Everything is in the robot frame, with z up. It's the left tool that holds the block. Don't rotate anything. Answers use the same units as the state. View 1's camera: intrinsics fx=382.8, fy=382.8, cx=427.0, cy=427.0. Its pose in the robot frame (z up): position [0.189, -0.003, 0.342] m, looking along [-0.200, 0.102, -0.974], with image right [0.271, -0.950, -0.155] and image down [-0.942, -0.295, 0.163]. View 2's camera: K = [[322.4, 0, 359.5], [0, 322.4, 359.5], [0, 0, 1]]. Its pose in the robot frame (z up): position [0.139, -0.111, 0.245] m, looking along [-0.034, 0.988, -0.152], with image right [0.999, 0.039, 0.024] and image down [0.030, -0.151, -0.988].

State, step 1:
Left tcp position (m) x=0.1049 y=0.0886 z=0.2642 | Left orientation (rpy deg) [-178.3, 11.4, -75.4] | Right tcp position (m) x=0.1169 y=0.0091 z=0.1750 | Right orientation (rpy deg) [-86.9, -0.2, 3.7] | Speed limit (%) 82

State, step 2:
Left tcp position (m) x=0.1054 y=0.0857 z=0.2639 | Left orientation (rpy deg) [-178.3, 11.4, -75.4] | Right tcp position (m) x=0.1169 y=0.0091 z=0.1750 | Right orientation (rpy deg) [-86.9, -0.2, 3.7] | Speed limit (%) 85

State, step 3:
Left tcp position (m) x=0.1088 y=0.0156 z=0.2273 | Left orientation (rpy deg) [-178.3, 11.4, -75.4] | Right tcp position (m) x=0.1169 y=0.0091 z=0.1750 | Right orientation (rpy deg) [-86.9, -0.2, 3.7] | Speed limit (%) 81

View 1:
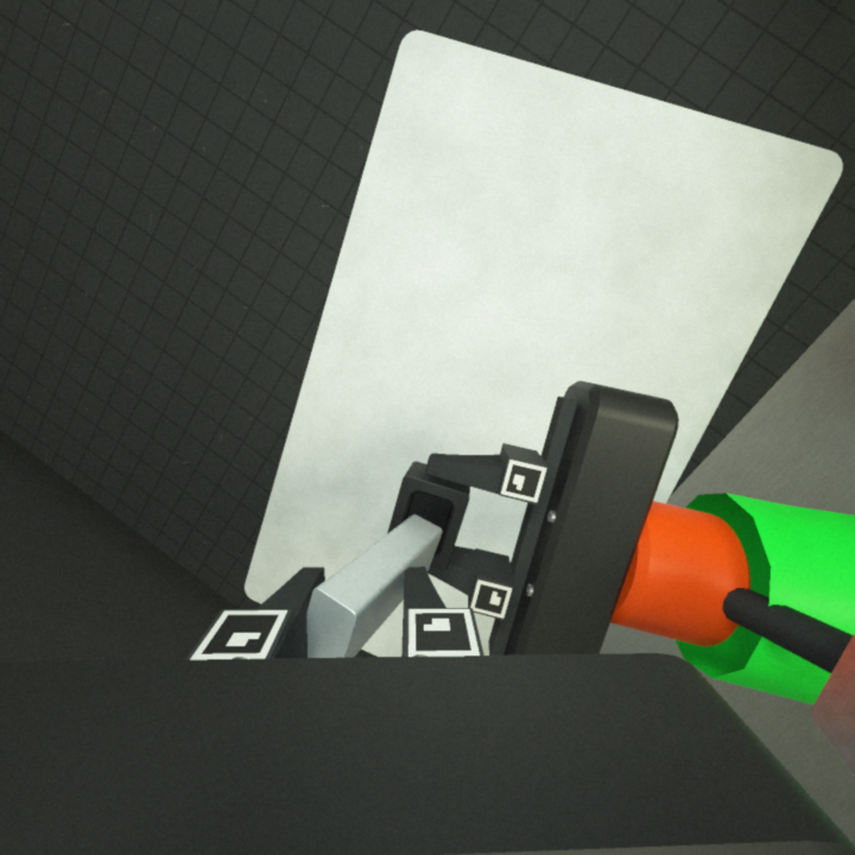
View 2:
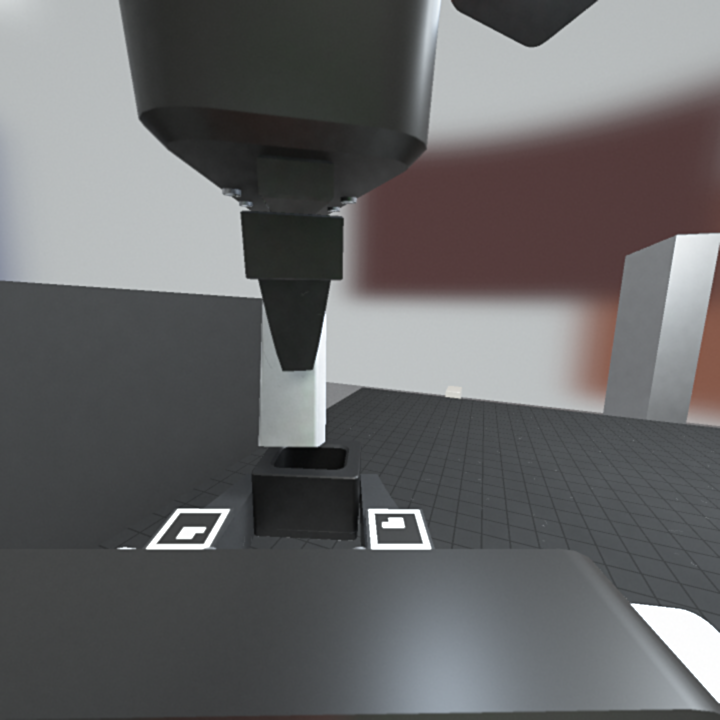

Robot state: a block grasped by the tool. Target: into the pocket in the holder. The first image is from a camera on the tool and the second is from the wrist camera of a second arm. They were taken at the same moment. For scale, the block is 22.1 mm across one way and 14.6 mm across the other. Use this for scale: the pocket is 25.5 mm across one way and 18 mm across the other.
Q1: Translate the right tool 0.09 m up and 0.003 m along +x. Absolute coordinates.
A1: x=0.1199 y=0.0091 z=0.2650
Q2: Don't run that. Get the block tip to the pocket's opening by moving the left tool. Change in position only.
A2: x=0.0070 y=0.0003 z=-0.0045
